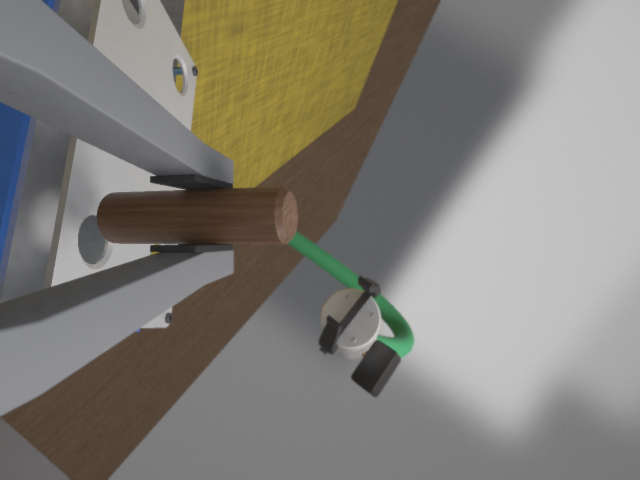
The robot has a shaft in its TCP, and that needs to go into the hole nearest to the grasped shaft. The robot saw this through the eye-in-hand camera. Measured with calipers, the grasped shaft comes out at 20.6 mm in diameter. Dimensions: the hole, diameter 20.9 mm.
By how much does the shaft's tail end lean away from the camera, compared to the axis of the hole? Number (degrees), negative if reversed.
-12.4
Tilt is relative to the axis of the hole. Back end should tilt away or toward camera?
away
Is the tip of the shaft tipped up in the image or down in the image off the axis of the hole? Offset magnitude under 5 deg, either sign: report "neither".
neither
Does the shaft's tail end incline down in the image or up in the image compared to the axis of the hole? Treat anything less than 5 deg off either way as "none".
none
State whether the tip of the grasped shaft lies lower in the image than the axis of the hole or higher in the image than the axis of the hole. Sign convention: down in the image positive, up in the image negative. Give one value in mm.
-9.0
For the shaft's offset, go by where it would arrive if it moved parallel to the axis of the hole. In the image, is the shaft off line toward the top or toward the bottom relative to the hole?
Toward the top
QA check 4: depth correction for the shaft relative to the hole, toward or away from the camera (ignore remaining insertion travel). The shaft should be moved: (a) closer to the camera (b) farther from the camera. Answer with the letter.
b
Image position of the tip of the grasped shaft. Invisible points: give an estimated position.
(113, 218)
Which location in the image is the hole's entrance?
(97, 239)
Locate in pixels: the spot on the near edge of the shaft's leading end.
(96, 217)
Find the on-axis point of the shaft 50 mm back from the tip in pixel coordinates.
(226, 216)
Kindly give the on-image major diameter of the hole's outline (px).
49 px
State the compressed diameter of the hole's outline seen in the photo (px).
30 px
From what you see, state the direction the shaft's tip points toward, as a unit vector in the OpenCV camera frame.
[-0.97, 0.00, 0.24]
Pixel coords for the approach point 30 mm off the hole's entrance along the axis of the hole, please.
(167, 240)
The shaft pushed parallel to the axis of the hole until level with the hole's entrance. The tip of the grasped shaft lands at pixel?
(86, 217)
